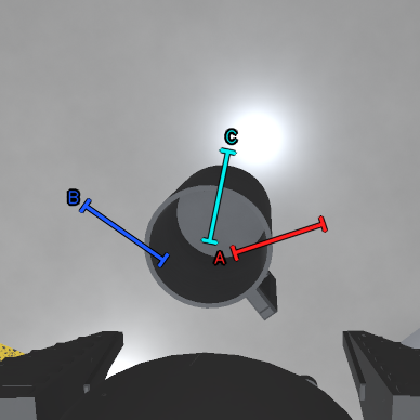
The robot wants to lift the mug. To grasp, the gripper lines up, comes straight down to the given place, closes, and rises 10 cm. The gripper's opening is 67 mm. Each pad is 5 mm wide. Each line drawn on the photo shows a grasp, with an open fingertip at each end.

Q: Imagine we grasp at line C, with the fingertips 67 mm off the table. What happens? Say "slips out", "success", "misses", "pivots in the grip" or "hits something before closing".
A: success
